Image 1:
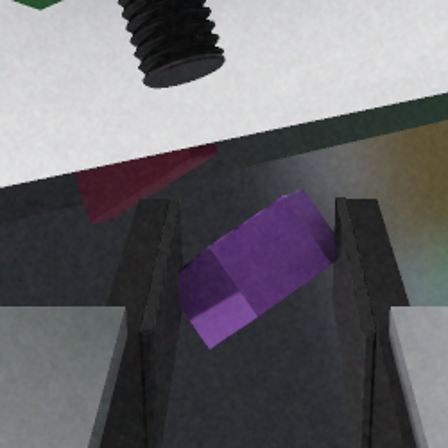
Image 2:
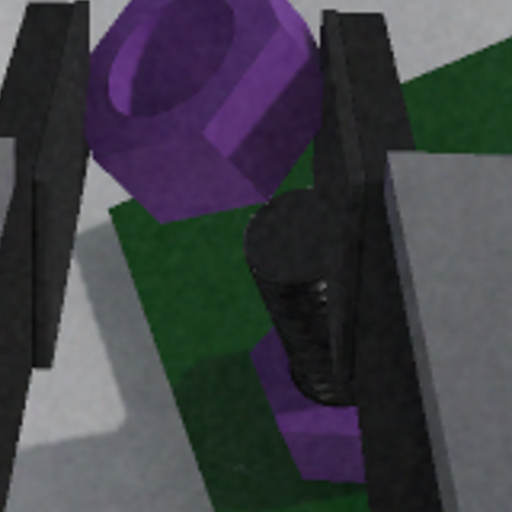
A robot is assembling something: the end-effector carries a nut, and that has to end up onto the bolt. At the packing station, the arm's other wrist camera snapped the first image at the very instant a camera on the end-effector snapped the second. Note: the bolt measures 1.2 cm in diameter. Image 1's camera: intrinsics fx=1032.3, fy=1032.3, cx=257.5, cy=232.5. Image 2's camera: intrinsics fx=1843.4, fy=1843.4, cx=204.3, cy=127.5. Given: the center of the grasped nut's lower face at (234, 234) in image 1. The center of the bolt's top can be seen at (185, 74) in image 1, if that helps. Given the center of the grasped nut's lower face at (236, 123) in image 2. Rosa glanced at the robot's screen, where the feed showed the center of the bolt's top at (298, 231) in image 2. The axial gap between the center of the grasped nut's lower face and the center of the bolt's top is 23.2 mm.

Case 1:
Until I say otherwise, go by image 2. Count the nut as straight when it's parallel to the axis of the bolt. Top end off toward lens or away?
away

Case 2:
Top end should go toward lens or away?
toward

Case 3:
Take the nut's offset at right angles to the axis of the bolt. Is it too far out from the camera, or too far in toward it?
Too far in toward the camera, 6 mm.

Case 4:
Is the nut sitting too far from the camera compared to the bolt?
No

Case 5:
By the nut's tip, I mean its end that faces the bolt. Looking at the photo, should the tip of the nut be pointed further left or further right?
It should be pointed further left.

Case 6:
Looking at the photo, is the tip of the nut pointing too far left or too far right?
It's pointing too far right.

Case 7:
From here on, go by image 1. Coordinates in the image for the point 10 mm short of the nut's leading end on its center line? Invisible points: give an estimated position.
(279, 298)

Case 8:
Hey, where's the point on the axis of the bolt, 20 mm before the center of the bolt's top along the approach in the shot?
(229, 214)

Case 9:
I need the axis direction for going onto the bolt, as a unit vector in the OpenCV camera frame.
[-0.30, -0.95, 0.06]

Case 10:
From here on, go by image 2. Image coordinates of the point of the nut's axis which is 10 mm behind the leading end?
(172, 55)

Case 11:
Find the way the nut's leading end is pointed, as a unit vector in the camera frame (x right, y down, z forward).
[0.55, 0.57, 0.61]

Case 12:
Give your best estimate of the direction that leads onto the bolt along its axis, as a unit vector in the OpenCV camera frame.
[0.28, 0.64, 0.71]

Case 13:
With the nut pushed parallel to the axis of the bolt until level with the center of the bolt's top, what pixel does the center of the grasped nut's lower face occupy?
(300, 279)

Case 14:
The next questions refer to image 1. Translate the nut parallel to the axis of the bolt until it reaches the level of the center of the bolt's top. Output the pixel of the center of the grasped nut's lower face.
(181, 64)

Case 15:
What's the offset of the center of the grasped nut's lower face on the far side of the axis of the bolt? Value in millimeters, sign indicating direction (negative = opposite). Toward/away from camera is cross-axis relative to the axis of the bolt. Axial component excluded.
-6

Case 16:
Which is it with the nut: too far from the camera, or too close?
Too close to the camera, 6 mm.

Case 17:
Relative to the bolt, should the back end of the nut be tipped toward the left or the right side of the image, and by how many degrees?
Toward the left side, 18 degrees

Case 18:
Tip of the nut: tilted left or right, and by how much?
Left by 18°
